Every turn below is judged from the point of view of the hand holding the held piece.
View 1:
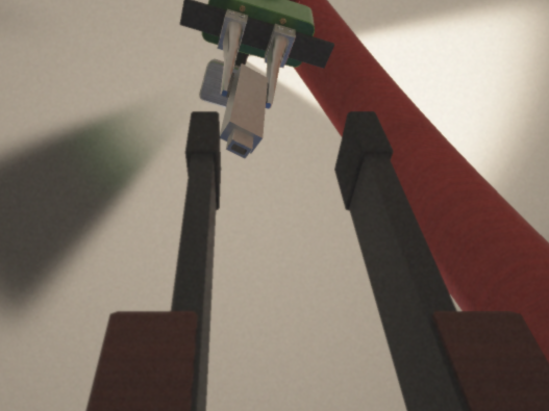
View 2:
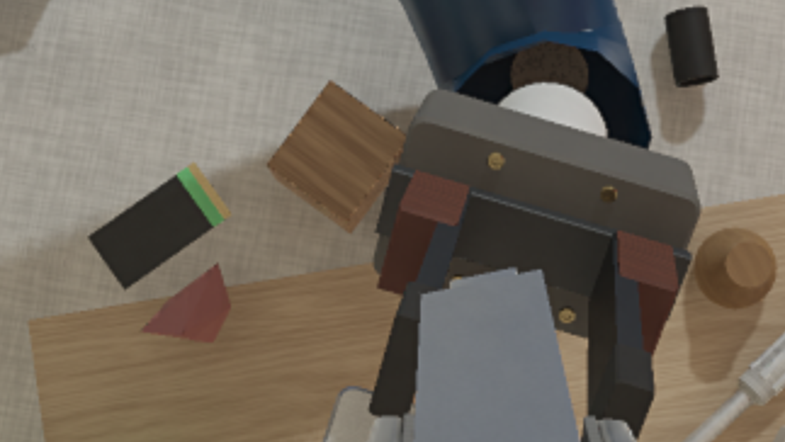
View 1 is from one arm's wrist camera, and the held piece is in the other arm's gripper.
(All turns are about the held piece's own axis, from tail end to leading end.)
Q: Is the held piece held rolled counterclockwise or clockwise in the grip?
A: counterclockwise
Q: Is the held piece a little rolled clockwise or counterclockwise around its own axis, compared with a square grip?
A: counterclockwise
